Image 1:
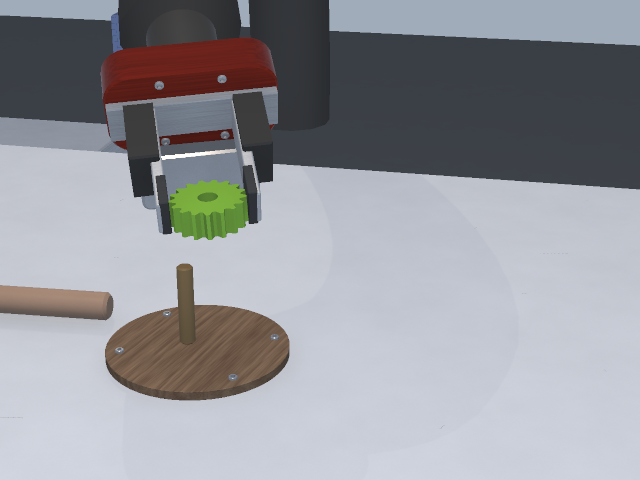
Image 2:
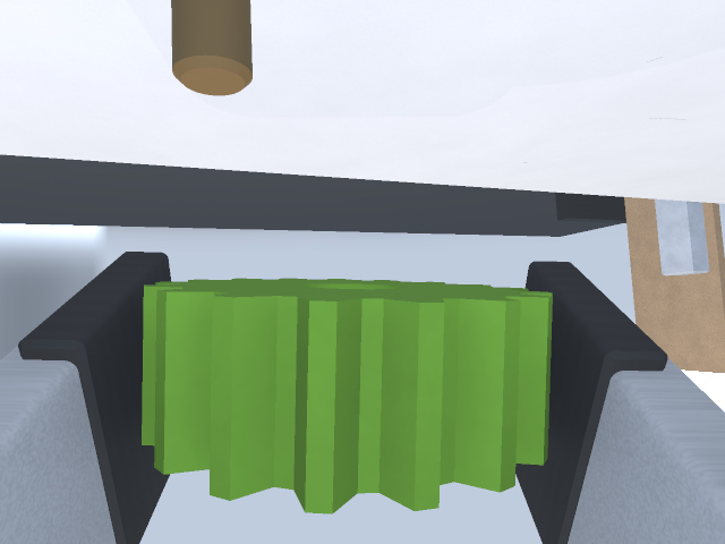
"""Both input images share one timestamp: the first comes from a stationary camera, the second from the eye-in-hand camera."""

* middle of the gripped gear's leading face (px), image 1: (210, 221)
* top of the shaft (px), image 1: (184, 266)
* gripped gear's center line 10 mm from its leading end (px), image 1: (208, 204)
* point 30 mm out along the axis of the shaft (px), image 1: (182, 212)
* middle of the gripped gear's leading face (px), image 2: (351, 286)
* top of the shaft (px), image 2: (213, 82)
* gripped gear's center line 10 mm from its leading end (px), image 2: (348, 380)
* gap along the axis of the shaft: 23.7 mm
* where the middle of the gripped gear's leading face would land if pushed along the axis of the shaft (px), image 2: (341, 70)
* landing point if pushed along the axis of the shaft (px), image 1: (211, 262)

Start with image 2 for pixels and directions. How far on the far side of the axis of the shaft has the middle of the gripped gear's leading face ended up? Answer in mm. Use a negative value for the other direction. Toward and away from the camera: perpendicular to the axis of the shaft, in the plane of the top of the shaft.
-3.5

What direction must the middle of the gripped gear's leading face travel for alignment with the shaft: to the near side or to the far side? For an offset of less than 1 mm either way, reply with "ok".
far side

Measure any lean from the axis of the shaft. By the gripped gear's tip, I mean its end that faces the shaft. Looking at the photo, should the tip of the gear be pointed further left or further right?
It should be pointed further left.

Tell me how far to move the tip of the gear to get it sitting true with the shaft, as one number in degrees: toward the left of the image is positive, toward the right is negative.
3°

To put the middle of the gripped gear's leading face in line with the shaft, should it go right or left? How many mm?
left, 14.1 mm

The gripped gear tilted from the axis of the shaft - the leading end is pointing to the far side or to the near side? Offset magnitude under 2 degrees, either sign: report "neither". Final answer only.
near side

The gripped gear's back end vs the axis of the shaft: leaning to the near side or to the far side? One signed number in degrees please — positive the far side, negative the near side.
7
